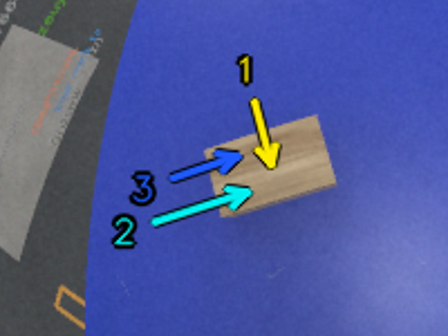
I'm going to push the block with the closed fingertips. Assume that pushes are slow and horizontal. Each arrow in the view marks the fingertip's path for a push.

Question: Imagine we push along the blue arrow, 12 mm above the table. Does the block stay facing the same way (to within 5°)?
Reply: No
